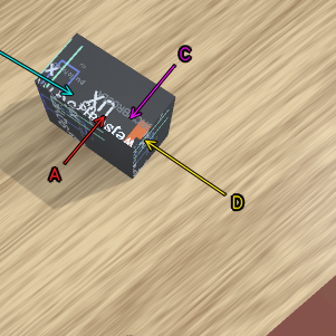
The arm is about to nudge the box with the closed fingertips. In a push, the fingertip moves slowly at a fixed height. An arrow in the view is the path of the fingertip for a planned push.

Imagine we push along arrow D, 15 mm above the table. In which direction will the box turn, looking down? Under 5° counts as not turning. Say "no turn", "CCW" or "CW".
no turn
